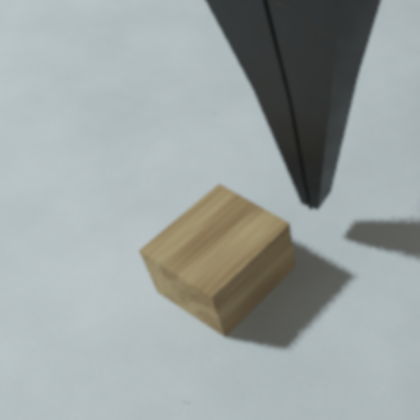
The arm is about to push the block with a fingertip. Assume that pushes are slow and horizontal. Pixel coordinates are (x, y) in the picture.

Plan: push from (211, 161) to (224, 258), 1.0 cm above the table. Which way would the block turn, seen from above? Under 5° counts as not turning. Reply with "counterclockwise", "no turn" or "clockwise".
clockwise
